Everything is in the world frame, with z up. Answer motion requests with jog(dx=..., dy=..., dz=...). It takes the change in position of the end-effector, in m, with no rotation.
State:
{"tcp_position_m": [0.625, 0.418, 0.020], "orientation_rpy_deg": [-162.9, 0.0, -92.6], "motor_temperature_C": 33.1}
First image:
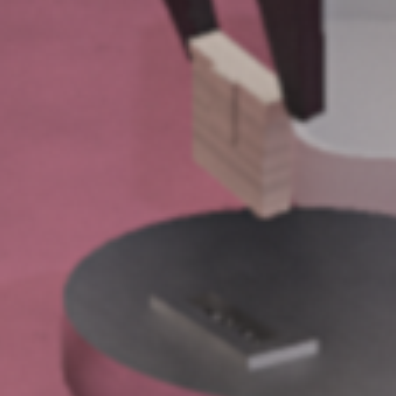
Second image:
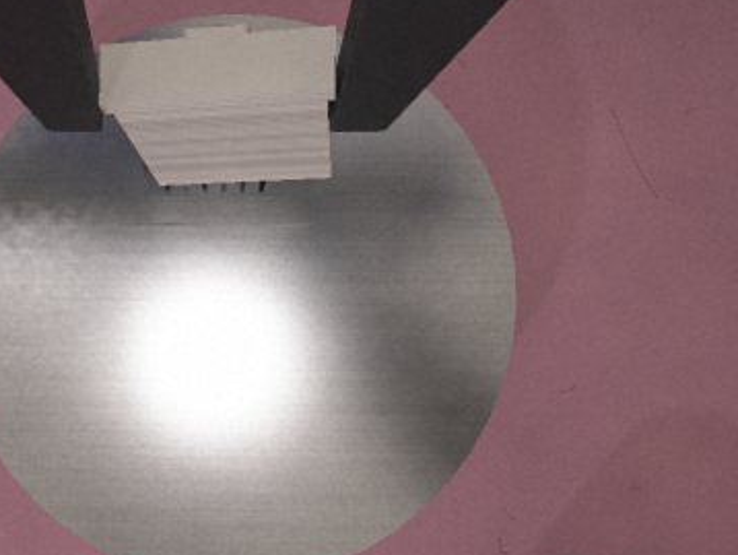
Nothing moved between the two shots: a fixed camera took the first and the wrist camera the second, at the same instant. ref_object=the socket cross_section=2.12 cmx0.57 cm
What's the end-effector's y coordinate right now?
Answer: 0.418
